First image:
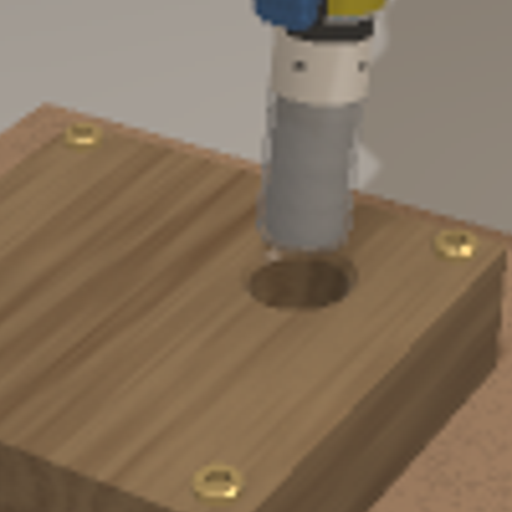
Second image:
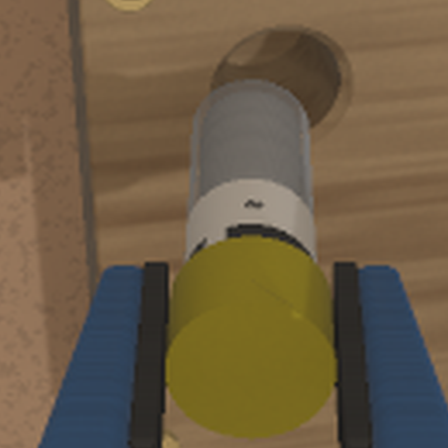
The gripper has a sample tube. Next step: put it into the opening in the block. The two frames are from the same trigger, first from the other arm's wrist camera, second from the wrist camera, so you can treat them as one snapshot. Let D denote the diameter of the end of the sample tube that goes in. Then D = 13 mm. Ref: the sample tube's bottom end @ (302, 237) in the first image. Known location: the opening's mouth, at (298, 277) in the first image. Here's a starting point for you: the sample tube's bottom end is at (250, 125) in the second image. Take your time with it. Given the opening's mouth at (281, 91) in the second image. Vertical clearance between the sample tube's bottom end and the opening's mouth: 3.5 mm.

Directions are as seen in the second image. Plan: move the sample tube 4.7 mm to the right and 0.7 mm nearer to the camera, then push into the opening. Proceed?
Not yet. Tilt the sample tube's tail end 10° to the right and 3° further from the camera, pivoting on its tip. Then make that move, and slide it straight in.
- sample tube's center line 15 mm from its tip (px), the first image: (312, 135)
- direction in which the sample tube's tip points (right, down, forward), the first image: [-0.05, 0.83, 0.55]
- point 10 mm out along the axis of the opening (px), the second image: (299, 135)
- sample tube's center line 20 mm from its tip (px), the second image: (250, 224)
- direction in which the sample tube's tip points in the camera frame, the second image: [0.00, -0.50, 0.87]
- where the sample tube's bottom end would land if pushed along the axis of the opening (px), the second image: (245, 110)
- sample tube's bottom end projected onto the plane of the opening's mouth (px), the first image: (302, 259)
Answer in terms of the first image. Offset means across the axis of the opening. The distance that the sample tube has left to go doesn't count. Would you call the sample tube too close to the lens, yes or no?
No
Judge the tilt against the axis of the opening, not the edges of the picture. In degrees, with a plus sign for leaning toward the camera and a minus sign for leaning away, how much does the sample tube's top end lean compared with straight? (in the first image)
-9°
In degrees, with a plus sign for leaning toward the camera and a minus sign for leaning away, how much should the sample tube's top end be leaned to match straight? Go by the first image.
+9°
